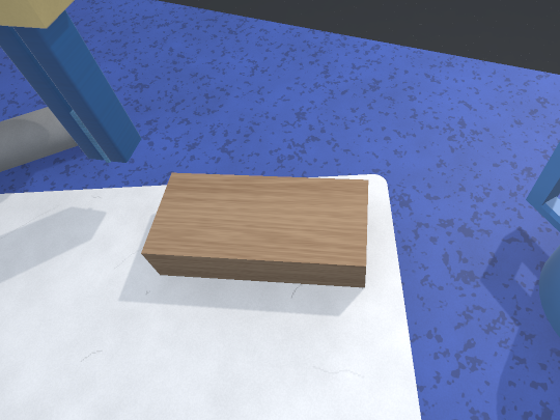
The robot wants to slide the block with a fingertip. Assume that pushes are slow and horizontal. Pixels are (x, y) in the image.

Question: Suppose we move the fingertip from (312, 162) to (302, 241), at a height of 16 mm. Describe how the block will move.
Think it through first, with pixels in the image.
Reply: In the image, it goes mostly down.
The center of mass is at (263, 227).
The push's line passes right of the center of mass.
Pushing down, right of the center of mass, turns it clockwise.
Answer: It slides, and turns clockwise by about 35° (seen from above).
